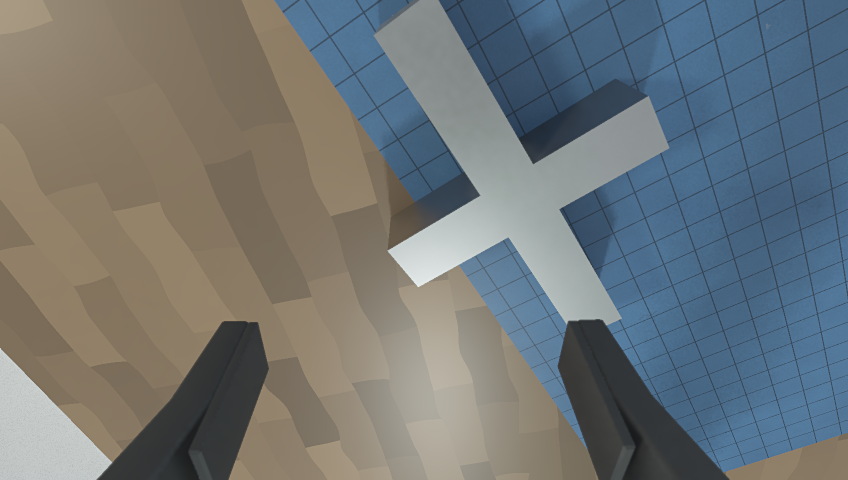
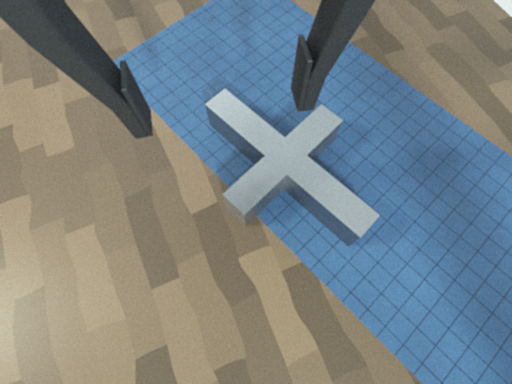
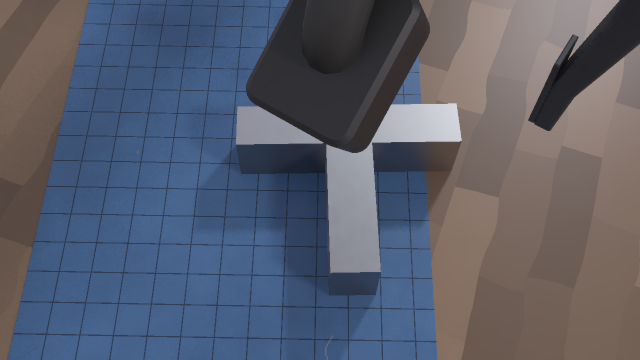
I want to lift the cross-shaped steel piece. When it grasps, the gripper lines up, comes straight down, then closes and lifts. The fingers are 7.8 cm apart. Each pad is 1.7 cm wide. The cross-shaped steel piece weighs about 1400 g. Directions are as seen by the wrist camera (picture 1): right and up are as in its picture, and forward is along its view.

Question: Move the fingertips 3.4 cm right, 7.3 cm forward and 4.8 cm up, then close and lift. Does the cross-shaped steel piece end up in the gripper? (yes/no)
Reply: yes
